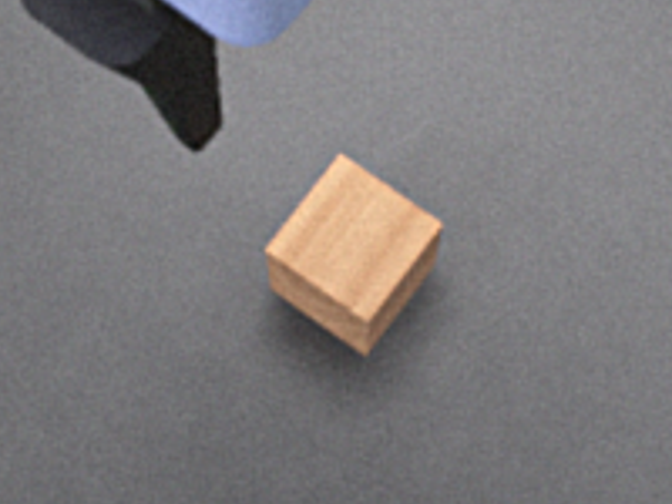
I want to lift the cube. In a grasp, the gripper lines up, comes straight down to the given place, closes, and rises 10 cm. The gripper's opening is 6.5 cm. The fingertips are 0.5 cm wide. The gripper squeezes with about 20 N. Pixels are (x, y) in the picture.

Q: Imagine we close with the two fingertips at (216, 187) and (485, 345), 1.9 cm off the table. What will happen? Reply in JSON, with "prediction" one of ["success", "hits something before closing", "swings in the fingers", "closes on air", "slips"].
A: {"prediction": "success"}
